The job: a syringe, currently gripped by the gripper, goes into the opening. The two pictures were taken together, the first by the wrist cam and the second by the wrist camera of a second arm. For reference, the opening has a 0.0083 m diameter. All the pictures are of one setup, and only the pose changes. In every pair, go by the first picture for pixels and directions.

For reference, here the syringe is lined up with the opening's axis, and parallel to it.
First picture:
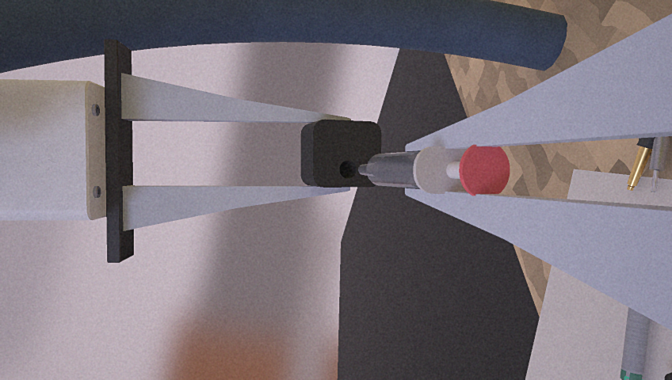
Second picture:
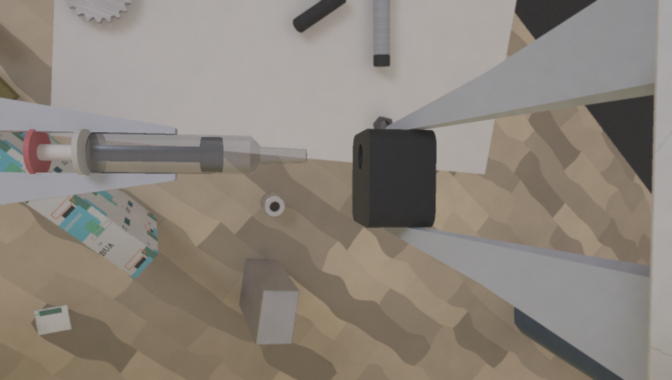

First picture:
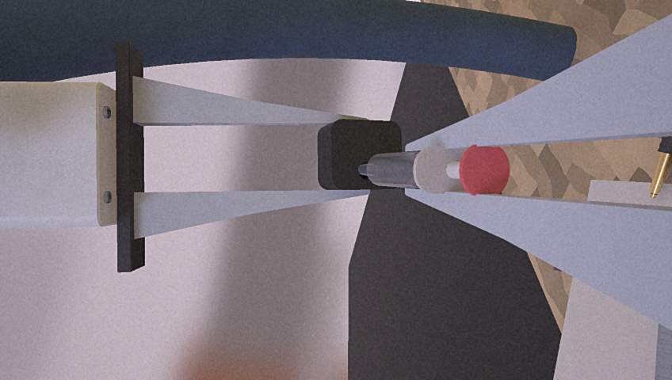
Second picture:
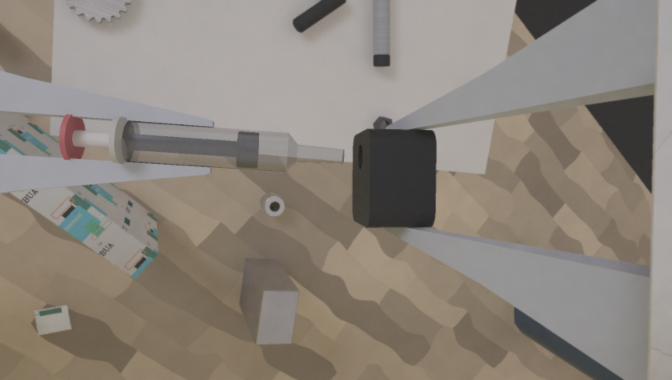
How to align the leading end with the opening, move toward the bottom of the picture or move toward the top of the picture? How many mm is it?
down, 0.8 mm
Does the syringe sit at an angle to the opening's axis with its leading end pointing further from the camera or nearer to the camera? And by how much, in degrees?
0°
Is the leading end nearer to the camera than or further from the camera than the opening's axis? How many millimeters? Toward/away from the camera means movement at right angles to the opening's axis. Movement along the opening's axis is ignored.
nearer, 4.6 mm
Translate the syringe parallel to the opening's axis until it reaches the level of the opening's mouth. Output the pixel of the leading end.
[357, 170]

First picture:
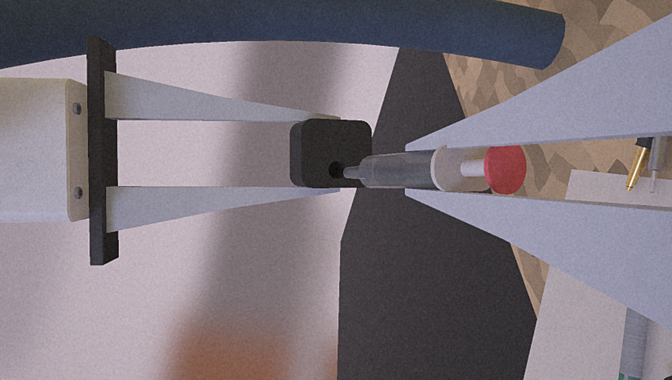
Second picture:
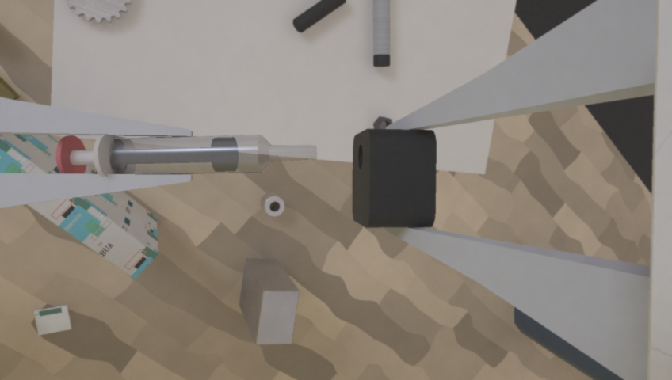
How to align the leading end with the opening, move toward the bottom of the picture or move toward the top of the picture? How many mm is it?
up, 1.2 mm
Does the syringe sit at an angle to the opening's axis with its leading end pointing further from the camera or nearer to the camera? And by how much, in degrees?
nearer, 10°
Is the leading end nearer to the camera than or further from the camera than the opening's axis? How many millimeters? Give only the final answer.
nearer, 0.7 mm
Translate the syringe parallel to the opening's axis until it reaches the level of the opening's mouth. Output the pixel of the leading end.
[335, 172]
